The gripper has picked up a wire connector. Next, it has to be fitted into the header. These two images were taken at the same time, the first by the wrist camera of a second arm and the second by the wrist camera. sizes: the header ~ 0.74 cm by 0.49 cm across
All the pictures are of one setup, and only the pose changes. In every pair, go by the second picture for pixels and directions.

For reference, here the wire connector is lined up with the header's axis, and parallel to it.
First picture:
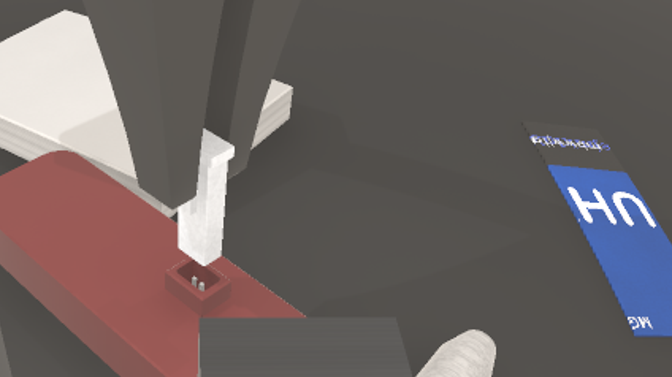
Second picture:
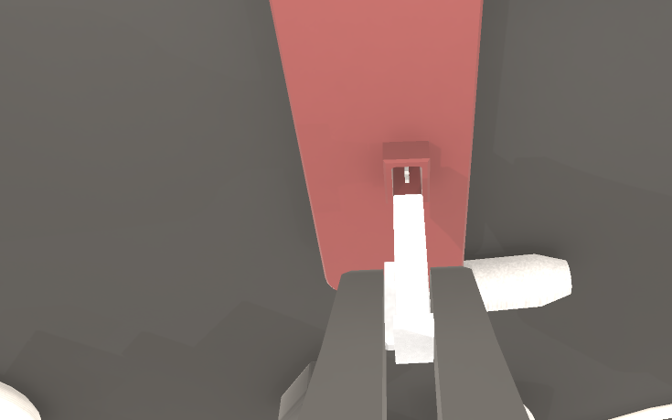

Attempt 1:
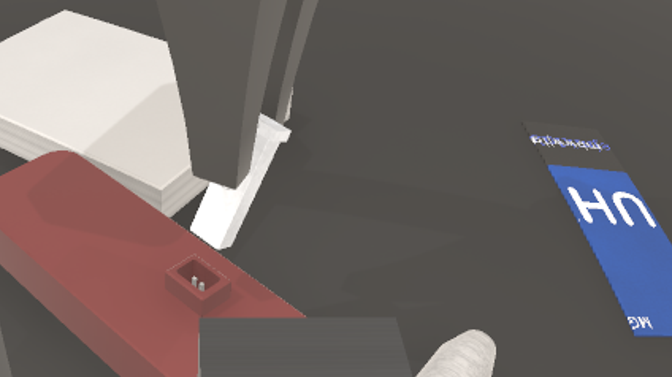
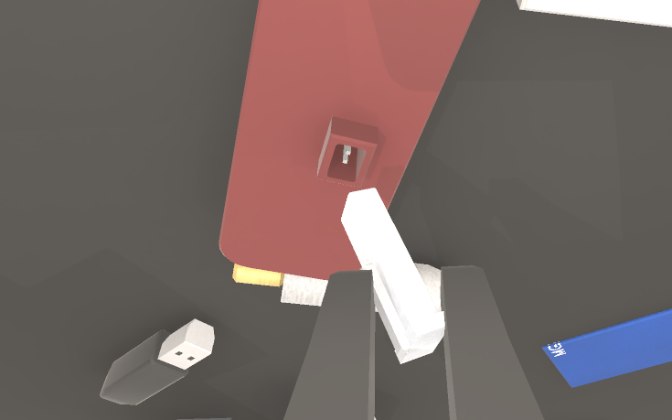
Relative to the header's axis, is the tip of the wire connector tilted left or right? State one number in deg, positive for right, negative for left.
-24

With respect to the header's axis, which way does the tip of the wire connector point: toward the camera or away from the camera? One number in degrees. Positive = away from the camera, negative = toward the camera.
-9

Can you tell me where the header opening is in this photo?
(346, 163)

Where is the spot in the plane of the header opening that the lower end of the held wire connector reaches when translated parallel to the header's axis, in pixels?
(358, 168)

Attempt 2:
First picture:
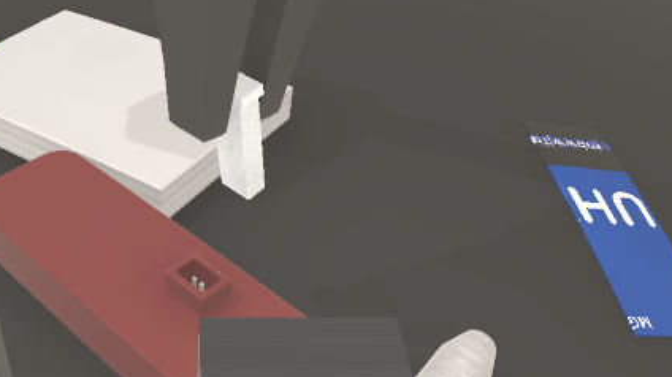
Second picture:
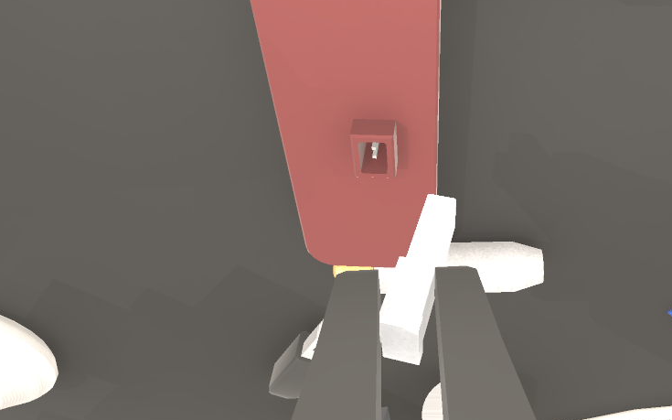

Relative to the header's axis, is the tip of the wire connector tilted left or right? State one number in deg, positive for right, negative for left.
12

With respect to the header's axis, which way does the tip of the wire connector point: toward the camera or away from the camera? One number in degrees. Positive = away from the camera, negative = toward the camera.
-1

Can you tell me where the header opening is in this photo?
(373, 158)

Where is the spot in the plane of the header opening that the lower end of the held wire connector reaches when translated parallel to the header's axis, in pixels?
(443, 153)

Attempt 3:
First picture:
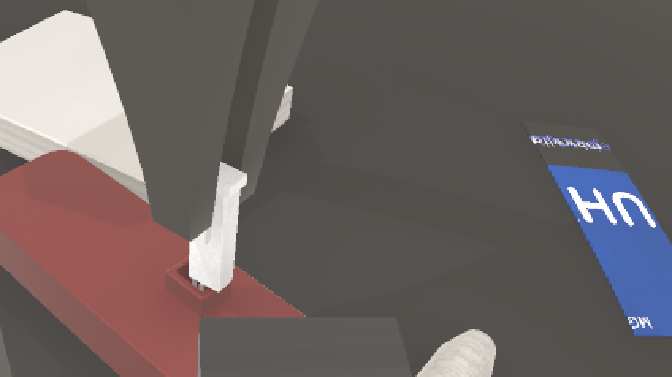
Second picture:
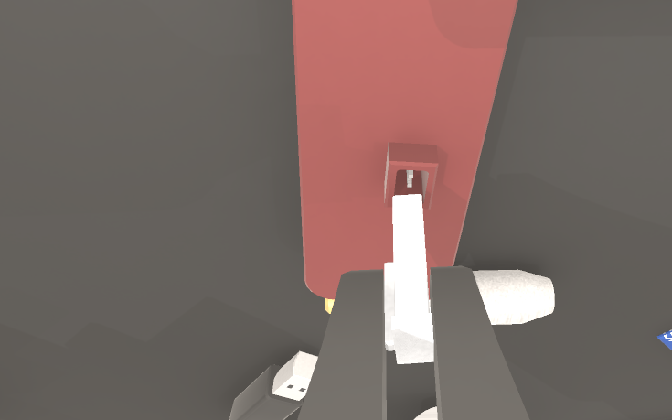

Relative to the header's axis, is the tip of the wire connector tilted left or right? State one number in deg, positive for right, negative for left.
0

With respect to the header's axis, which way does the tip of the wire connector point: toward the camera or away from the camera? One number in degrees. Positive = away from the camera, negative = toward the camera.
0

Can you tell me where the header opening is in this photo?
(410, 187)

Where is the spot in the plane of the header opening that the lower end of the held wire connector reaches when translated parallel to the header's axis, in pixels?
(407, 201)
